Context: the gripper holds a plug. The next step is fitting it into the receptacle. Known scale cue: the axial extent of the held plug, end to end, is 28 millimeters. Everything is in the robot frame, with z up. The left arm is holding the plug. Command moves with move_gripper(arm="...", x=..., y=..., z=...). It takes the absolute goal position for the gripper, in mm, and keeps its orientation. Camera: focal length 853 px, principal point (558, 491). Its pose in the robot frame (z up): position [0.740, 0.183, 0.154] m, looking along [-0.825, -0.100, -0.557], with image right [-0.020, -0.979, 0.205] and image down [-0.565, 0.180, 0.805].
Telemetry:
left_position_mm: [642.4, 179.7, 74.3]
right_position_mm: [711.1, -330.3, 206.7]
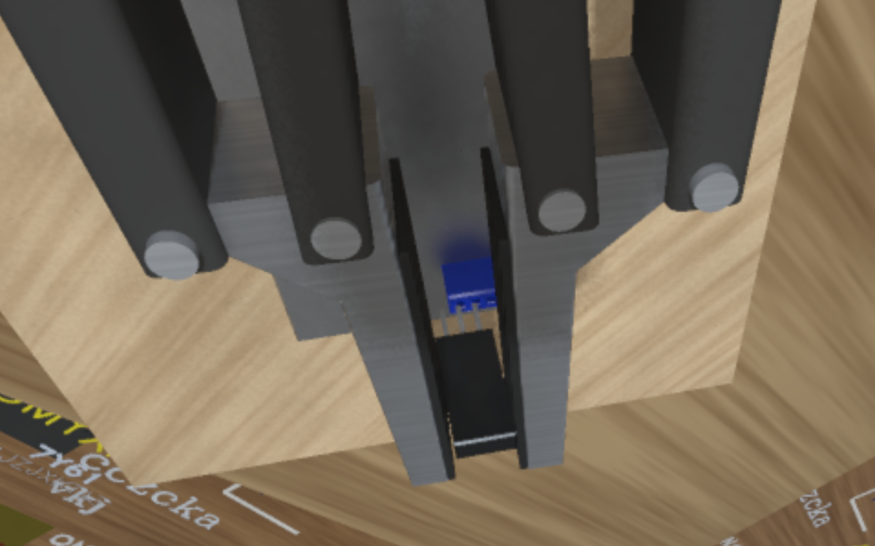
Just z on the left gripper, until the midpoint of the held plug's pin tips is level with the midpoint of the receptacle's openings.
move_gripper(arm="left", x=642.4, y=179.7, z=68.5)
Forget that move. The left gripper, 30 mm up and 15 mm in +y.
move_gripper(arm="left", x=642.4, y=194.7, z=104.3)
